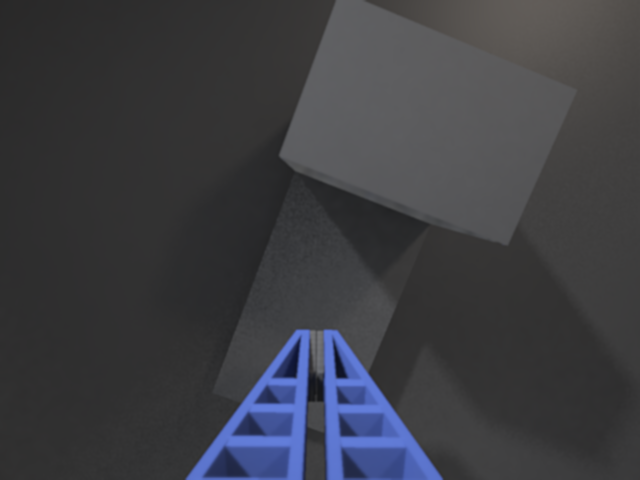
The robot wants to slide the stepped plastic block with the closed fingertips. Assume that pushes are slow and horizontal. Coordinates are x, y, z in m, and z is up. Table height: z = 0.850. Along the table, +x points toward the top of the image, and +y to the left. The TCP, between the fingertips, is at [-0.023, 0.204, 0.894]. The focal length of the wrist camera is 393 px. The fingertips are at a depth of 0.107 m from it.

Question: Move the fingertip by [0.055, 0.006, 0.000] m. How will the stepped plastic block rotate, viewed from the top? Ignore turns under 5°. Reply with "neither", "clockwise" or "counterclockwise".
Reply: clockwise

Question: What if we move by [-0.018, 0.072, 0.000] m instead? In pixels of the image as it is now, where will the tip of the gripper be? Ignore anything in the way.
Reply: [57, 408]

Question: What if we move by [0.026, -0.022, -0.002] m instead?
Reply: [396, 248]
